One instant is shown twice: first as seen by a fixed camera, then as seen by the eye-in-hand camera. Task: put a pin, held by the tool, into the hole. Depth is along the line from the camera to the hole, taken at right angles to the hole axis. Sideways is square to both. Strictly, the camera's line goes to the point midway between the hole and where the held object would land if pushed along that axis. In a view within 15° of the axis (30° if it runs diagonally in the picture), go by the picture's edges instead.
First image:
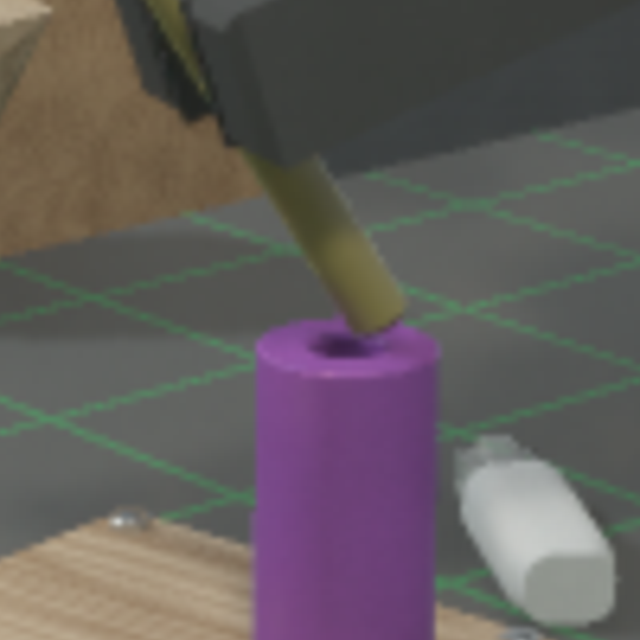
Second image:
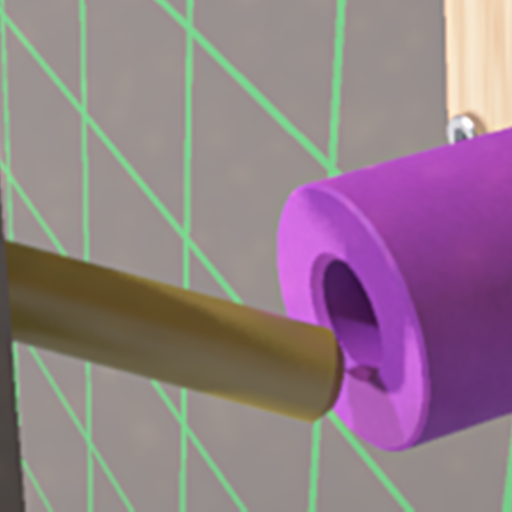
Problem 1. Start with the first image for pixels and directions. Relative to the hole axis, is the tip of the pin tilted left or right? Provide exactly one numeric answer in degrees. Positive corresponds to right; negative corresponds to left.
31
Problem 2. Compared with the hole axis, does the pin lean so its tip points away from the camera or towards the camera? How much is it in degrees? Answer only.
4 degrees away
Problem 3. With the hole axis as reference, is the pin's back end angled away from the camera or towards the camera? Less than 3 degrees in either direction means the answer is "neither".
towards
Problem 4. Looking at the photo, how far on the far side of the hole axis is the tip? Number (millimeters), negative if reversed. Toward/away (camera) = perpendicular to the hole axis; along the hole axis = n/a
-0.4
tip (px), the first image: x=384, y=324
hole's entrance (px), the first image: x=347, y=345
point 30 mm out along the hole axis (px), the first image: x=350, y=124
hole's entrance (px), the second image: x=344, y=316
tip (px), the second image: x=333, y=379
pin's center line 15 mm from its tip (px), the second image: x=170, y=334
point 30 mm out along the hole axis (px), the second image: x=38, y=411
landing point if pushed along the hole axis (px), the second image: x=362, y=369
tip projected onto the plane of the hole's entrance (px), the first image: x=383, y=346
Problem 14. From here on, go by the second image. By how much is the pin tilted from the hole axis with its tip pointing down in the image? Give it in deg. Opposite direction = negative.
31
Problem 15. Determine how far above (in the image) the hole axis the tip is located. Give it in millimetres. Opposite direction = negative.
-4.7
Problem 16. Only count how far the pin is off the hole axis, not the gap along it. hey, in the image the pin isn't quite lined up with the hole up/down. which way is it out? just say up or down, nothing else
down
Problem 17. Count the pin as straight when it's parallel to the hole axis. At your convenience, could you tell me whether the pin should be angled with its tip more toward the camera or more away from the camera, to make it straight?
Away
